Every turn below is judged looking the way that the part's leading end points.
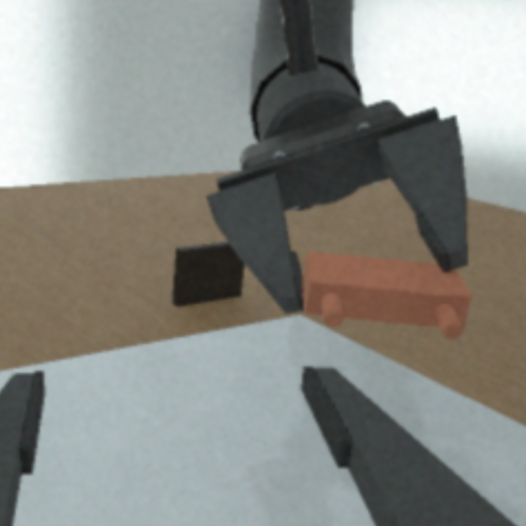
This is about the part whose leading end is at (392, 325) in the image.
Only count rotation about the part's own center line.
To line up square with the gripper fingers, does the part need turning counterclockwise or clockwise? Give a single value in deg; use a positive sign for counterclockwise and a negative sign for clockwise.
-23
